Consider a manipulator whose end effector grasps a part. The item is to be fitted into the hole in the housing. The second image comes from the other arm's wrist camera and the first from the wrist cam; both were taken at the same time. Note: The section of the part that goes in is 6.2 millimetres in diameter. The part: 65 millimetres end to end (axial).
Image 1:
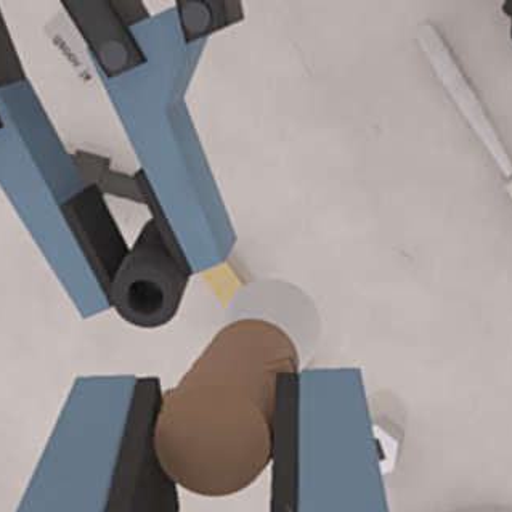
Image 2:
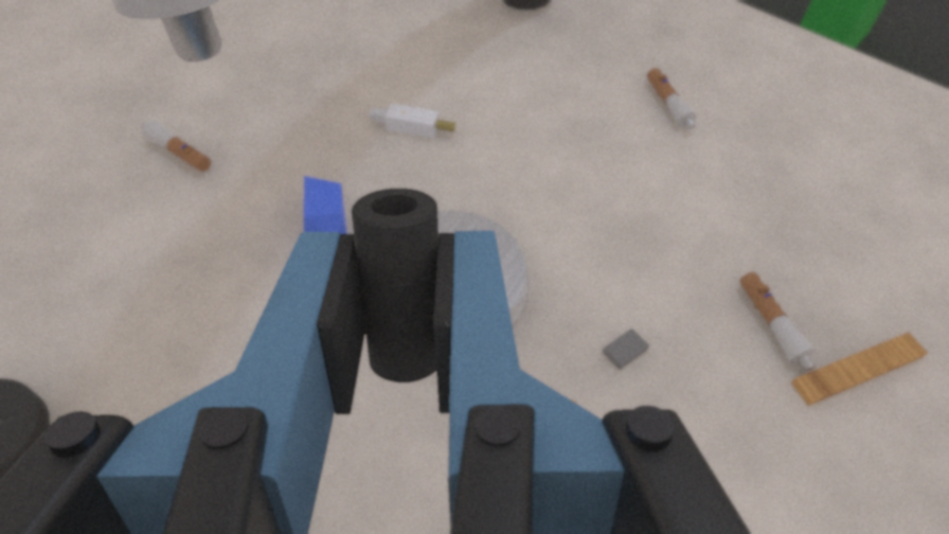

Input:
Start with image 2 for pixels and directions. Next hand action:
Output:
Swing the part's rear end 8° right and 12° farther from the camera, pivoting on its leading end. Shift the part 2.2 cm right and 1.1 cm closer to the camera. Then slide it straight in.
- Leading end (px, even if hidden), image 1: (276, 319)
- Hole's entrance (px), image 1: (144, 297)
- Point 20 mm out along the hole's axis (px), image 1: (122, 346)
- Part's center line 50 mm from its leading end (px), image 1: (233, 400)
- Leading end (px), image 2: (201, 52)
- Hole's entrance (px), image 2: (394, 204)
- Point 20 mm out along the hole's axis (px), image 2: (383, 62)
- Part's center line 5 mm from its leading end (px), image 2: (186, 15)
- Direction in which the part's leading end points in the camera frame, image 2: [0.08, 0.70, 0.71]
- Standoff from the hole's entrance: 2.0 cm
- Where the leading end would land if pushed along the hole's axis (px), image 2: (232, 191)
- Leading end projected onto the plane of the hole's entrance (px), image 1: (283, 271)
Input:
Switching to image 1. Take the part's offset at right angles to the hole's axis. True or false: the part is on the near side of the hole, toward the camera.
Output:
True
